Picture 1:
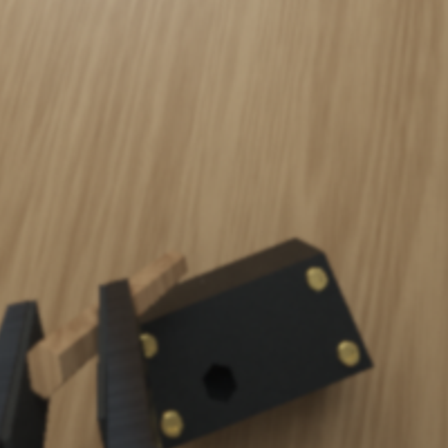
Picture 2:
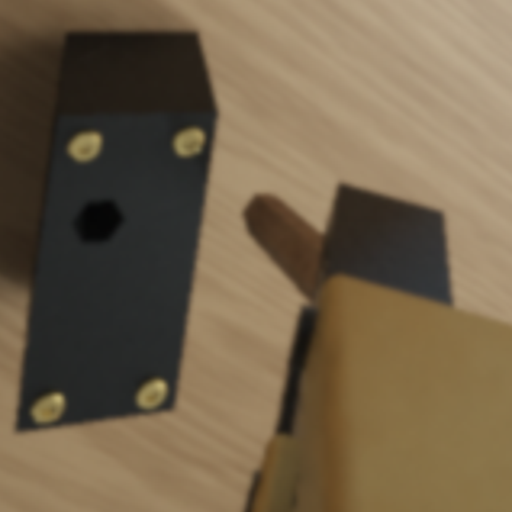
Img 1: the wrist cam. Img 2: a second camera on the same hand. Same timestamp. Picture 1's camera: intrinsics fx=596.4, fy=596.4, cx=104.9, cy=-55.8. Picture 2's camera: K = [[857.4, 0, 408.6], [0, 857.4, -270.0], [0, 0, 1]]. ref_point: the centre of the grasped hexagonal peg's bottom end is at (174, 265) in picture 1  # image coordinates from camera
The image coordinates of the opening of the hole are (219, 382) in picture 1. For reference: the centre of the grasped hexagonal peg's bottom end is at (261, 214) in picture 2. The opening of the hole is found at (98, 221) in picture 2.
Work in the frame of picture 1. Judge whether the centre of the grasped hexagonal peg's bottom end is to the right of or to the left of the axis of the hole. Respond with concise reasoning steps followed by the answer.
Tip at (174, 265), hole at (219, 382)
Gap along the axis ≈ 2.6 mm
Pushed straight in, it lands at (174, 263)
Its miss has a component of 40.0 px to the left
Scale that way ≈ 3.48 px/mm
Offset = 40.0 / 3.48 = 11.5 mm
Final answer: left
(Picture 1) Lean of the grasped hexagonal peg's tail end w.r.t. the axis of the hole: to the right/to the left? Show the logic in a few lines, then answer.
Tip at (174, 265)
50 mm back along its center line: (103, 322)
If it were straight, that would be at (182, 302)
The difference has a component of 79.3 px to the left
At about 4.57 px/mm, that's 79.3 / 4.57 = 17.4 mm
Its tail end leans asin(17.4 / 50) = 20° that way, so its tip points to the right
Final answer: left
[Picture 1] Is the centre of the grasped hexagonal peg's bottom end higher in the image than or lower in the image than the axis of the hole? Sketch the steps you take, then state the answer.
Tip at (174, 265), hole at (219, 382)
Gap along the axis ≈ 2.6 mm
Pushed straight in, it lands at (174, 263)
Its miss has a component of 118.0 px toward the top of the picture
Scale that way ≈ 3.99 px/mm
Offset = 118.0 / 3.99 = 29.6 mm
Final answer: higher
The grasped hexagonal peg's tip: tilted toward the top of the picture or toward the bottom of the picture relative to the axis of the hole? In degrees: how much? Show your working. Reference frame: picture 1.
Tip at (174, 265)
50 mm back along its center line: (103, 322)
If it were straight, that would be at (182, 302)
The difference has a component of 24.8 px toward the bottom of the picture
At about 5.26 px/mm, that's 24.8 / 5.26 = 4.7 mm
Its tail end leans asin(4.7 / 50) = 5° that way, so its tip points toward the top of the picture
Final answer: 5 deg up
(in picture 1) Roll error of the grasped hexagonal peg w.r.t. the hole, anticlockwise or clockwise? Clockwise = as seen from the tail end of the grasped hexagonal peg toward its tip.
clockwise
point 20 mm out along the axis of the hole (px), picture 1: (228, 410)
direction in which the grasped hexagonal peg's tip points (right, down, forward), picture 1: [0.42, 0.22, 0.88]
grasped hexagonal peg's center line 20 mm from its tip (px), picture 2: (288, 239)
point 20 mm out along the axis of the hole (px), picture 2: (98, 294)
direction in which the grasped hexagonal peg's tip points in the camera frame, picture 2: [-0.40, 0.26, 0.88]
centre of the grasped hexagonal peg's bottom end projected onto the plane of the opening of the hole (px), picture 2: (259, 206)
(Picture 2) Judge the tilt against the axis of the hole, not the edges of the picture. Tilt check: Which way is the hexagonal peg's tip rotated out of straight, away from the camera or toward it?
The tip is rotated 20° away from the camera.
